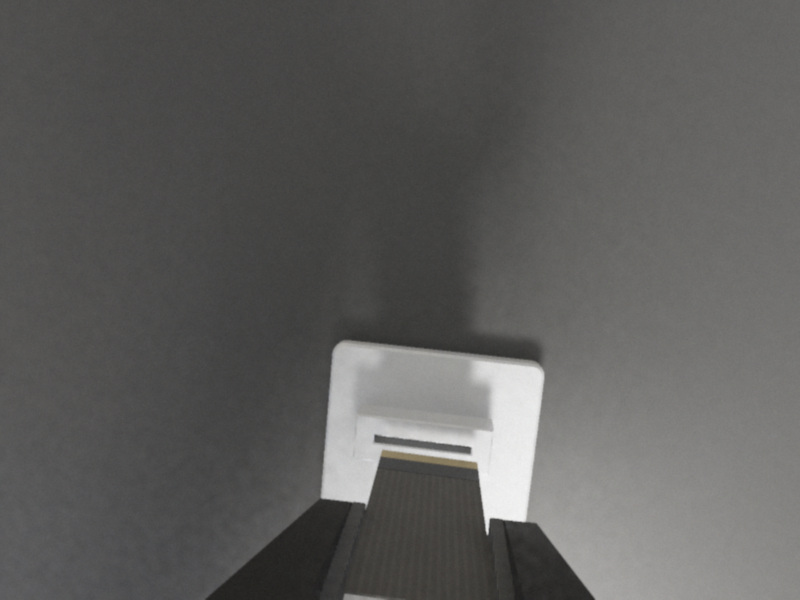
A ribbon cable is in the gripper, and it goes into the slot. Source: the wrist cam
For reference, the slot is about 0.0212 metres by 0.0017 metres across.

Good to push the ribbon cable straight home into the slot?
No. Shift the ribbon cable 1.8 mm left and 1.0 mm towards the camera. Then push it straight in.

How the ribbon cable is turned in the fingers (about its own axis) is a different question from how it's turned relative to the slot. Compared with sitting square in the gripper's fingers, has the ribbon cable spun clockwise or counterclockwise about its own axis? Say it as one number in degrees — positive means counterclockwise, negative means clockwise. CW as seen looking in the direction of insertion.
-2
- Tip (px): (429, 457)
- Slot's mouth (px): (422, 444)
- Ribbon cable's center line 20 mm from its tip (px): (426, 497)
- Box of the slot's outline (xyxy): [373, 435, 472, 454]
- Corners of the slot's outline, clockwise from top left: (374, 435), (472, 447), (471, 454), (373, 442)
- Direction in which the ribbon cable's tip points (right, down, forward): [0.07, -0.12, 0.99]
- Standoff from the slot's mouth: 3.7 mm
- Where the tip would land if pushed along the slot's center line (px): (430, 450)
